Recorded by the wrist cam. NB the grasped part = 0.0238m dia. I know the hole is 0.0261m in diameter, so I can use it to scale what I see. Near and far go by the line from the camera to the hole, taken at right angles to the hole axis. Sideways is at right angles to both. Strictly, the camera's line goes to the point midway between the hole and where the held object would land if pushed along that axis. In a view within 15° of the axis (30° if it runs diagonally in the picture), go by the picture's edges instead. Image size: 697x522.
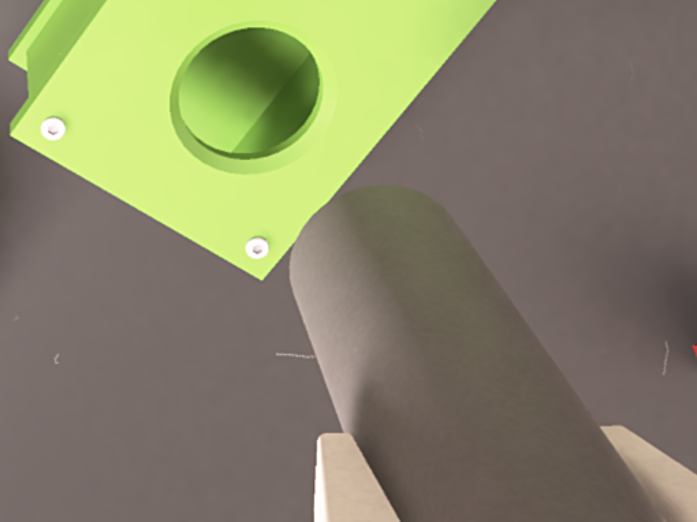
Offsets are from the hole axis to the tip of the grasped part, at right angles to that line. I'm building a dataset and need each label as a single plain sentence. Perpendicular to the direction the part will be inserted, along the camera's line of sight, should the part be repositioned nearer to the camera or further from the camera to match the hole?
It should be repositioned nearer to the camera.
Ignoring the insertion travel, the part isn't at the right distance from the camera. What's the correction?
Bring it closer to the camera.
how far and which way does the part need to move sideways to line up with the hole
5.1 mm left
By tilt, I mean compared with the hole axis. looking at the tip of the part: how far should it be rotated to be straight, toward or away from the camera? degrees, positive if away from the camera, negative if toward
-5°
